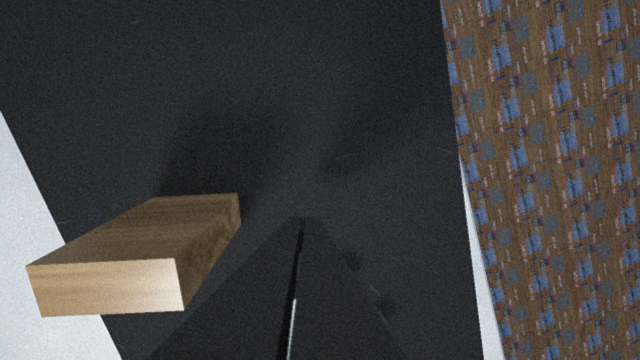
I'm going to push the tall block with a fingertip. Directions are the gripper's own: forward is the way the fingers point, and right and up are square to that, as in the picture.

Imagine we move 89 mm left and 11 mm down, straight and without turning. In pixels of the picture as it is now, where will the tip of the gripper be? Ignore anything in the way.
(117, 239)

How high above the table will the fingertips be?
31 mm

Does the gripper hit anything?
Yes
